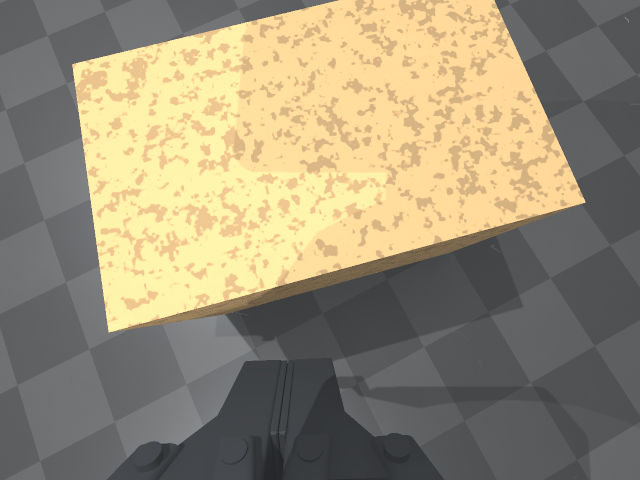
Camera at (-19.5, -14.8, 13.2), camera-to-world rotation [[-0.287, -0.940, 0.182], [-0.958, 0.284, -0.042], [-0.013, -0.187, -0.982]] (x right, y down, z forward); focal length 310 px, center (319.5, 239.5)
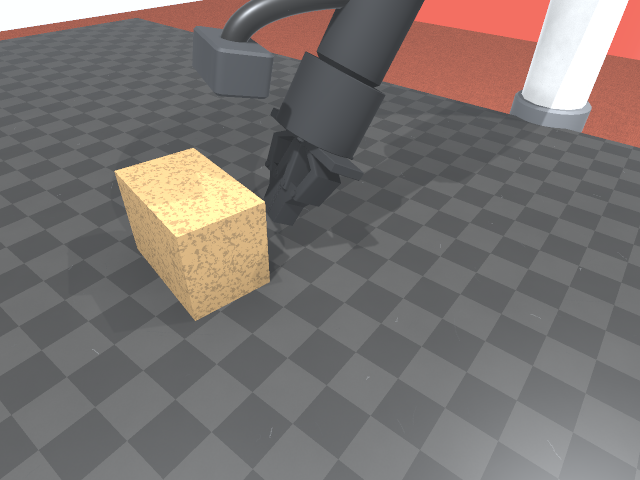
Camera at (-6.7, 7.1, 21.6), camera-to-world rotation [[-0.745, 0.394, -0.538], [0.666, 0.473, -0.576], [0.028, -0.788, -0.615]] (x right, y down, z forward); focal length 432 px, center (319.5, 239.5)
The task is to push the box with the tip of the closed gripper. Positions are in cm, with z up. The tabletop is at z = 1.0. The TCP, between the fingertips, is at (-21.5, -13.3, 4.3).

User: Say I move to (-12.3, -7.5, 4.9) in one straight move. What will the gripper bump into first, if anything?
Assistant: The box

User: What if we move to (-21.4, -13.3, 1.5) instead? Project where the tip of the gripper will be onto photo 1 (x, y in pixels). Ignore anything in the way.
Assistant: (300, 362)

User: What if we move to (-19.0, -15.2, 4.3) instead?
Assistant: (332, 275)

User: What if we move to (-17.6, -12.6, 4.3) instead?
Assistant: (231, 255)

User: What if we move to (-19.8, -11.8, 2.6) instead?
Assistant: (240, 331)
